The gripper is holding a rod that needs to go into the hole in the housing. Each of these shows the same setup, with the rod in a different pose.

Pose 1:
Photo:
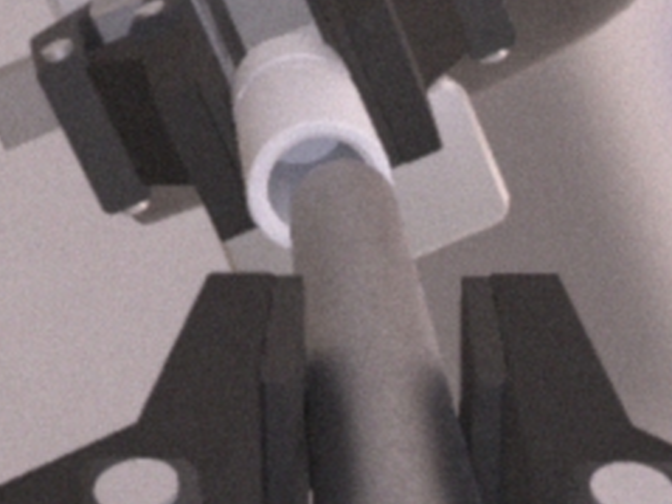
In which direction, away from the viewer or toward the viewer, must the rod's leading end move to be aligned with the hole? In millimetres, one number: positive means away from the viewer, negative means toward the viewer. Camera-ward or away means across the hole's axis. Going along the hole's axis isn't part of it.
0.3
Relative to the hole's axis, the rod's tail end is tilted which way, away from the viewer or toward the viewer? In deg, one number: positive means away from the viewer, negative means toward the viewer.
-1
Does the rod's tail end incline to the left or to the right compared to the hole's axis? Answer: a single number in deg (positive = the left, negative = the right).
4
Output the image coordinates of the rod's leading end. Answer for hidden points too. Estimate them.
(342, 204)
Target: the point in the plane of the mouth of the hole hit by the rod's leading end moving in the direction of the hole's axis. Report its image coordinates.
(334, 182)
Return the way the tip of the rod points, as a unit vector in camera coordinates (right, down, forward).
[-0.08, -0.26, 0.96]
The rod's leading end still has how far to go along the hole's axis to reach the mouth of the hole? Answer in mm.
5.8 mm

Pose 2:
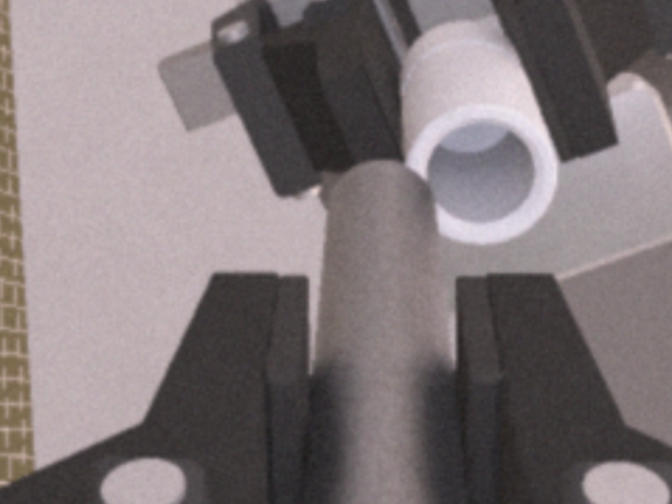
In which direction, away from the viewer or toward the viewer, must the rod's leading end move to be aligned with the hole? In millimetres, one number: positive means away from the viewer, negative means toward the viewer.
-1.4
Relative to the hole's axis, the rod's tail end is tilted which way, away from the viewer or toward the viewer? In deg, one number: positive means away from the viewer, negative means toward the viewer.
0
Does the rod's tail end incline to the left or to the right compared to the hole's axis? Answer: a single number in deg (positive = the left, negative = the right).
0
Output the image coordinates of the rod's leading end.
(381, 205)
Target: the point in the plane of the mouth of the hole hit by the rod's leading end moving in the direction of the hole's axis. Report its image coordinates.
(381, 198)
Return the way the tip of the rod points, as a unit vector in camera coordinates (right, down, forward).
[0.03, -0.26, 0.97]
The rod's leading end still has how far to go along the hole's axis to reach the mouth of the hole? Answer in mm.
1.9 mm

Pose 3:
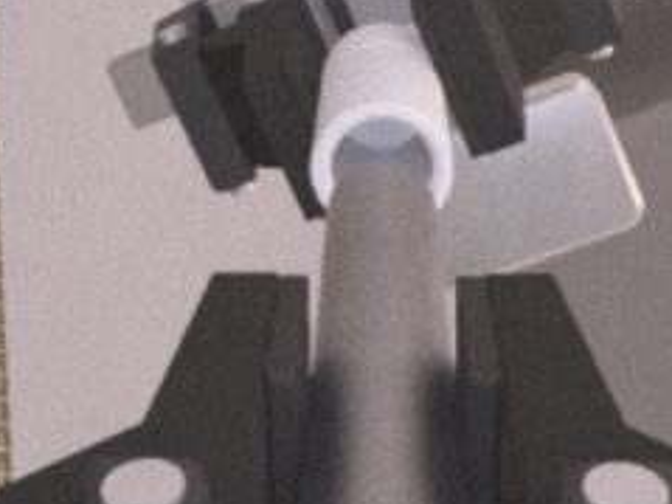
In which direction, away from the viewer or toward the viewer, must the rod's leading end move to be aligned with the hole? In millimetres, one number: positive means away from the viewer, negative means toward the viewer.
0.0
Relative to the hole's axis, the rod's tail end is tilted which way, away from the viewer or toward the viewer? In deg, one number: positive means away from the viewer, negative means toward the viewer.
0
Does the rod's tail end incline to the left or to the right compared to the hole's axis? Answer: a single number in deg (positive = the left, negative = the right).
0
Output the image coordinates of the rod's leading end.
(381, 205)
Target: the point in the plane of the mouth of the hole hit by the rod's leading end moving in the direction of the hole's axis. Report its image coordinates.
(381, 171)
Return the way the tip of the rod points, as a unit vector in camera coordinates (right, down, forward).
[0.03, -0.26, 0.97]
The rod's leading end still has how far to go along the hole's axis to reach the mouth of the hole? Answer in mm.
9.2 mm

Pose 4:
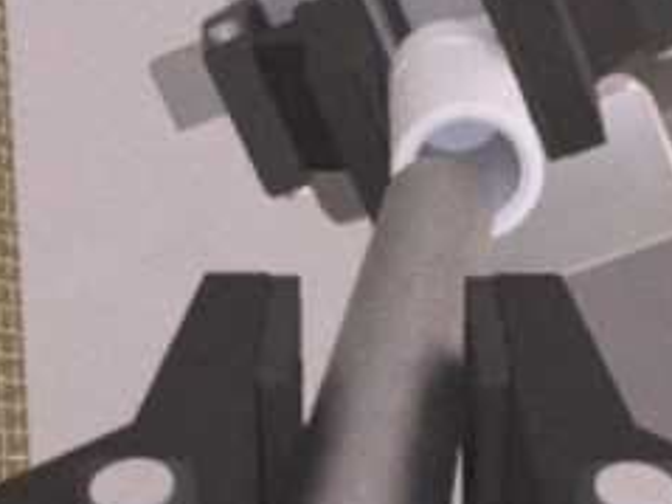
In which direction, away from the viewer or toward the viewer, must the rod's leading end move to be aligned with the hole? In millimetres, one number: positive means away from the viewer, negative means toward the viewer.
-1.5
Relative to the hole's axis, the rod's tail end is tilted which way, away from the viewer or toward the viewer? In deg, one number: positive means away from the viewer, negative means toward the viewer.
0
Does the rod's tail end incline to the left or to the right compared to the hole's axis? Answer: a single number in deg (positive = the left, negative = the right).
9
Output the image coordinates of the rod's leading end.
(441, 201)
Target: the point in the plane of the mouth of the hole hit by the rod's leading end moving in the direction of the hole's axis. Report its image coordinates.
(440, 191)
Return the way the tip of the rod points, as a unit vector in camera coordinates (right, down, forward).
[0.18, -0.28, 0.94]
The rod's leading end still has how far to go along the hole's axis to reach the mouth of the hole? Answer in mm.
2.4 mm

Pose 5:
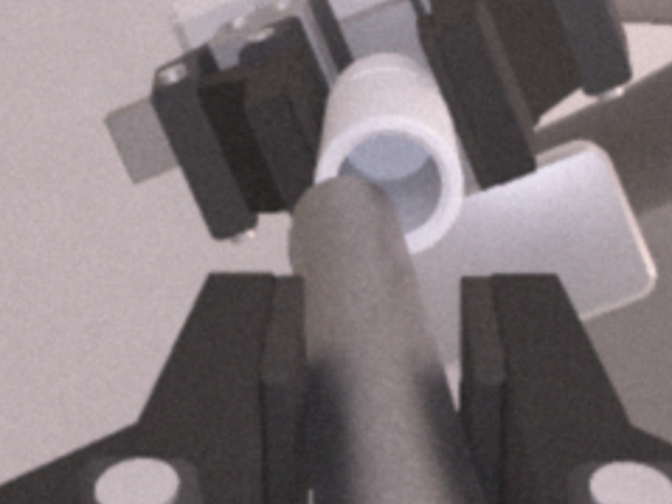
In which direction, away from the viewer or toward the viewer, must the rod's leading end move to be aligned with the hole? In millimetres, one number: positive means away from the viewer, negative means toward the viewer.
-2.6
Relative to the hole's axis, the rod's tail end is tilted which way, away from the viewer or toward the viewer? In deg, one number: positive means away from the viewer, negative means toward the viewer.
2
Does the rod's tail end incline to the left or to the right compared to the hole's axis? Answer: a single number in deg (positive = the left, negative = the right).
-6
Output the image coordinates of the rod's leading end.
(344, 221)
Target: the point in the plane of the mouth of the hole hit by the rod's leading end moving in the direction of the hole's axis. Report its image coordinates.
(345, 210)
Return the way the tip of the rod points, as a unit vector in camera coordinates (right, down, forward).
[-0.07, -0.20, 0.98]
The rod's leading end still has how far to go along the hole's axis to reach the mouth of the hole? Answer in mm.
3.6 mm

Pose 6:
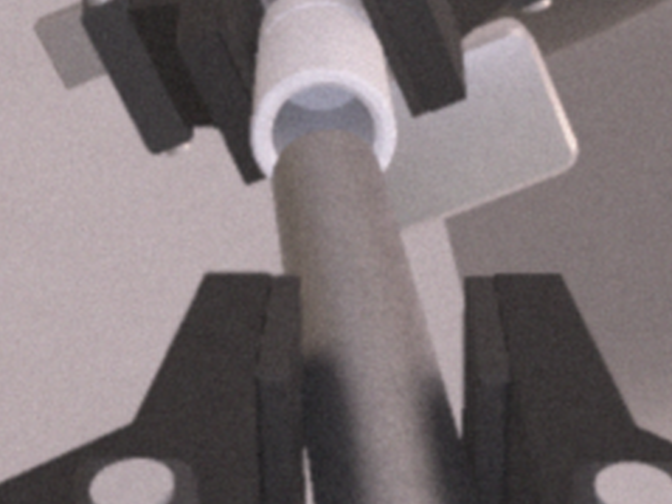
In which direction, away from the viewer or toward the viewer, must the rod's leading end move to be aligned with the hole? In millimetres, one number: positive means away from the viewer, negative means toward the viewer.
0.0
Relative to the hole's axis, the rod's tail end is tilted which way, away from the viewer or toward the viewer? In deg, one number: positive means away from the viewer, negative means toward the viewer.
5
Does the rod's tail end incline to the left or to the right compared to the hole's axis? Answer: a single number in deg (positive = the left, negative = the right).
-5
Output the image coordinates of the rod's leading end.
(324, 171)
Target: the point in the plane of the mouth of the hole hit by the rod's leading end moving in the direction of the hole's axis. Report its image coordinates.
(323, 137)
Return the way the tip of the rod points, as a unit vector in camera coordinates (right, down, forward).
[-0.12, -0.38, 0.92]
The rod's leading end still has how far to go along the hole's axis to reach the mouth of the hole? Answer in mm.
8.4 mm

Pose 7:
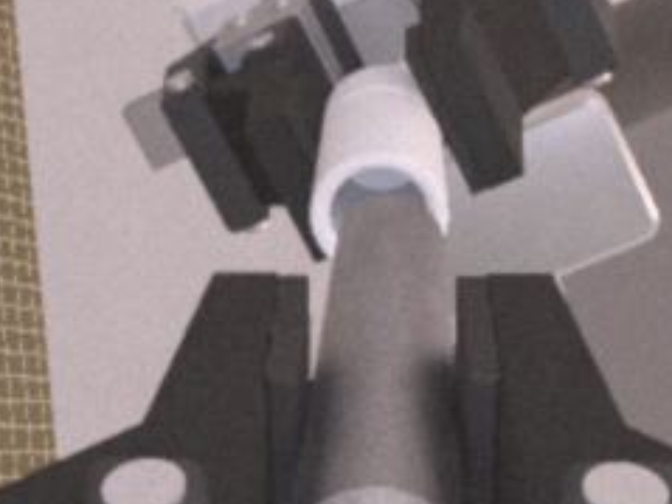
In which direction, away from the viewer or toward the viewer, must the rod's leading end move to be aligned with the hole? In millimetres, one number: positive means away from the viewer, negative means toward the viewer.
3.0
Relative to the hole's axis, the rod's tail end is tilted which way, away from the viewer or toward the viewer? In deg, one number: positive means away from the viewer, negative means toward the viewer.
-7
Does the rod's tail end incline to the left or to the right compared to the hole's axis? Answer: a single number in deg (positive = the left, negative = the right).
1
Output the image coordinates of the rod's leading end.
(390, 242)
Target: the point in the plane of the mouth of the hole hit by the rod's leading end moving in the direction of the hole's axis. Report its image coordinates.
(390, 194)
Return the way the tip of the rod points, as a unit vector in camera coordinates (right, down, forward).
[0.05, -0.13, 0.99]
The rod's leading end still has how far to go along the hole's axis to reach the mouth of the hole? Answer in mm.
12.3 mm

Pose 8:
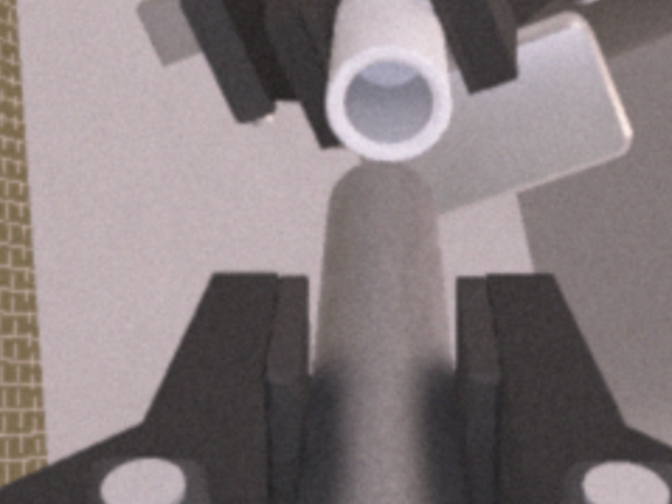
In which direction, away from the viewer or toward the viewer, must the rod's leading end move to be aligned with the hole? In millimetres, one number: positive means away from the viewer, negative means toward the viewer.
1.4
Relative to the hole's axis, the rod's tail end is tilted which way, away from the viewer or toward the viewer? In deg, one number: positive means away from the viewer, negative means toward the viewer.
-3
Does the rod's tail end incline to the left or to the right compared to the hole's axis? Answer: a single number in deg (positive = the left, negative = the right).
0
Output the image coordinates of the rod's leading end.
(381, 205)
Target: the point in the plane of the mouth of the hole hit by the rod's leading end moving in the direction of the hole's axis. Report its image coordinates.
(383, 96)
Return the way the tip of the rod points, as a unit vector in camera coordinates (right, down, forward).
[0.03, -0.26, 0.97]
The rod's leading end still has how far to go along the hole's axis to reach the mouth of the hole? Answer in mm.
29.4 mm
